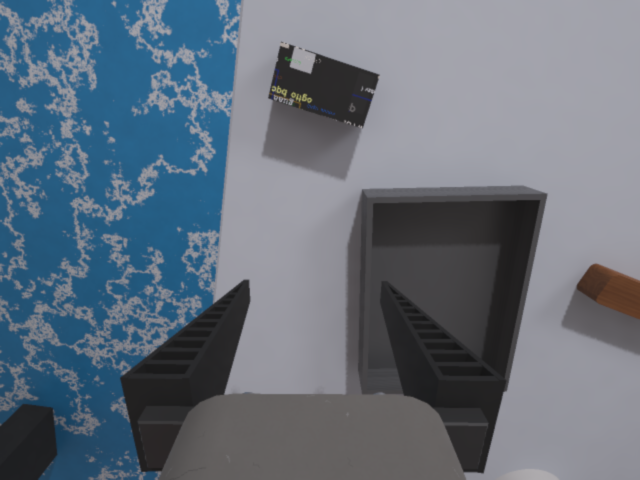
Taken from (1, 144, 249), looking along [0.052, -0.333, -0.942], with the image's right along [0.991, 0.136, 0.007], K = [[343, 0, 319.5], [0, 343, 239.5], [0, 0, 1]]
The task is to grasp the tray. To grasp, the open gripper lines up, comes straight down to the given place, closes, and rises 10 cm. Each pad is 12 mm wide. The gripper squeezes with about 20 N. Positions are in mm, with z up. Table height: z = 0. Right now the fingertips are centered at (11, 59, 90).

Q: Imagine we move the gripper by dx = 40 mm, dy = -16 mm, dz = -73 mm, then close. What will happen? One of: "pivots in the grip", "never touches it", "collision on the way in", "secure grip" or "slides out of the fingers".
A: secure grip
